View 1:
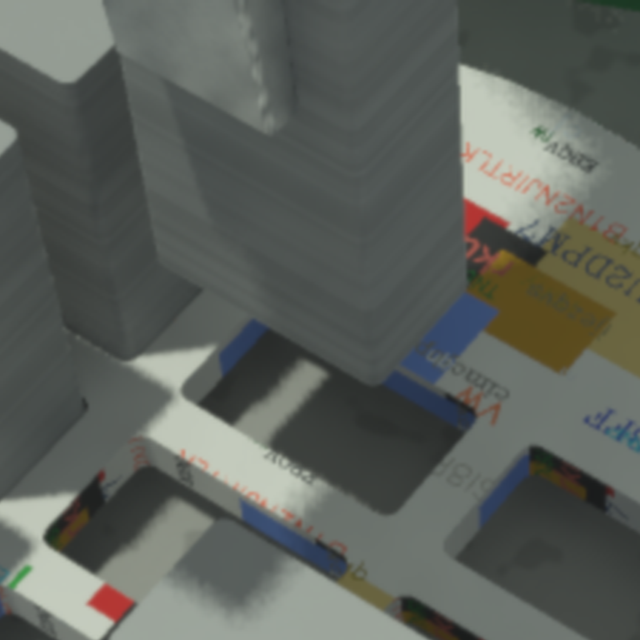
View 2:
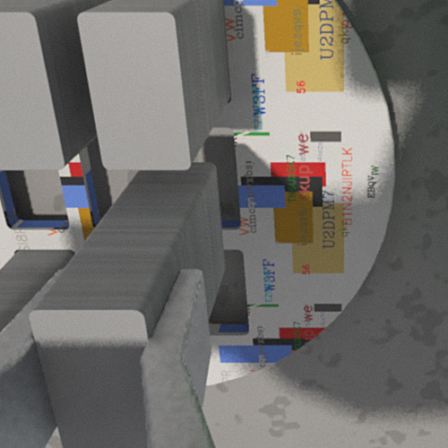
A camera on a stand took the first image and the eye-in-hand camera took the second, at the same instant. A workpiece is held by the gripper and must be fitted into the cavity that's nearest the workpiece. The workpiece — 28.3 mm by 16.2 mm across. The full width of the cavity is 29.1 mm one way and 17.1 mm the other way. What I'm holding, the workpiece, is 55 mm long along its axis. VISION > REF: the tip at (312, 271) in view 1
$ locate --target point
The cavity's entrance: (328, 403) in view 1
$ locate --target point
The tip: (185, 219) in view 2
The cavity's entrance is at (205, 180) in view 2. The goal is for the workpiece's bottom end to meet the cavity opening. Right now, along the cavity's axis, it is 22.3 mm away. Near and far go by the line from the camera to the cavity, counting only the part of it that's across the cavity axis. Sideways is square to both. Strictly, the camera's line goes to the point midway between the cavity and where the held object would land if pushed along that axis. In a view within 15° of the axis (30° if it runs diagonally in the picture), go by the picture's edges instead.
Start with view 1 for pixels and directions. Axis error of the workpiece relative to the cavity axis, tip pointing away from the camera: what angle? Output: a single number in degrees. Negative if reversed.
0
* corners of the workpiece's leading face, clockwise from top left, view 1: (251, 158), (472, 282), (376, 390), (152, 259)
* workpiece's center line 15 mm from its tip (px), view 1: (301, 172)
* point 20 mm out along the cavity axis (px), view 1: (314, 285)
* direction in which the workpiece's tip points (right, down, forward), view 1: [0.00, 0.48, 0.88]
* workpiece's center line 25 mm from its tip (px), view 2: (155, 279)
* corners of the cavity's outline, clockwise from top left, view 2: (165, 127), (233, 127), (241, 229), (178, 229)
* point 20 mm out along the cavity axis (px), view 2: (187, 215)
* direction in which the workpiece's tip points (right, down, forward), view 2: [0.00, -0.42, 0.91]
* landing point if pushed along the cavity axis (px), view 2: (205, 180)
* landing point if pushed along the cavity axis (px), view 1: (327, 402)
